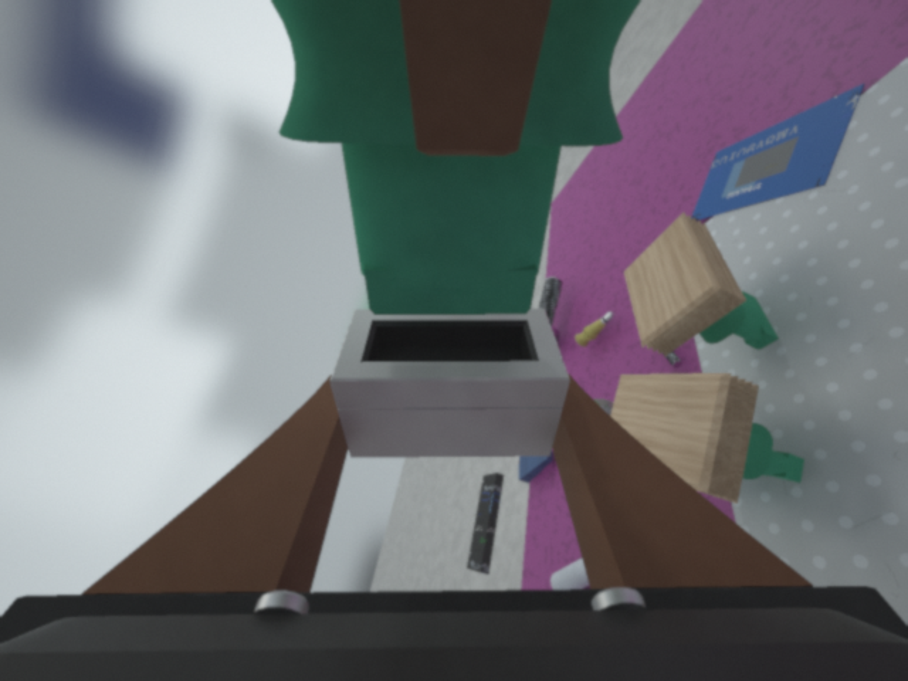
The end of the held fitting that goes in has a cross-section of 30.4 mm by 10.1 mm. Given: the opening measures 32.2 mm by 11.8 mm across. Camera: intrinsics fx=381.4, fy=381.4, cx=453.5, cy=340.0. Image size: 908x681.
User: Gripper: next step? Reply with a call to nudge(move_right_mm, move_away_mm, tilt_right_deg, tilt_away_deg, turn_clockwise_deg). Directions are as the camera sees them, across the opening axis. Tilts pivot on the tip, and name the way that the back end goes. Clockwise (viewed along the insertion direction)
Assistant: nudge(0.0, -3.5, -1, 1, 1)
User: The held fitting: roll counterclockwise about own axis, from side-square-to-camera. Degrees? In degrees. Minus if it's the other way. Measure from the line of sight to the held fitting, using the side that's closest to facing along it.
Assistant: 2
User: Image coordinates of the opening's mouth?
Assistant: [450, 339]
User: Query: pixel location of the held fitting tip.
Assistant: [450, 300]
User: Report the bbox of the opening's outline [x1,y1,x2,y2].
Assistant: [366, 322, 533, 358]
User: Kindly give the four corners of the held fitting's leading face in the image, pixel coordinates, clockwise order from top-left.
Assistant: [380, 288], [517, 288], [525, 314], [374, 314]
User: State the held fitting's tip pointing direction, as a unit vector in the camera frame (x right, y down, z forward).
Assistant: [-0.02, 0.77, 0.64]
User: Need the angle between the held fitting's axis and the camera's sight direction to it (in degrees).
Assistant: 56°
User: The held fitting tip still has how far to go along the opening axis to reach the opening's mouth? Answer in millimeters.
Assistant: 7 mm
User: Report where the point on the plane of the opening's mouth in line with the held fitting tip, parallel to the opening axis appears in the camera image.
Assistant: [450, 329]
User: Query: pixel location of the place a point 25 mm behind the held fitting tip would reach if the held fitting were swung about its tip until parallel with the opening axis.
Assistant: [449, 168]
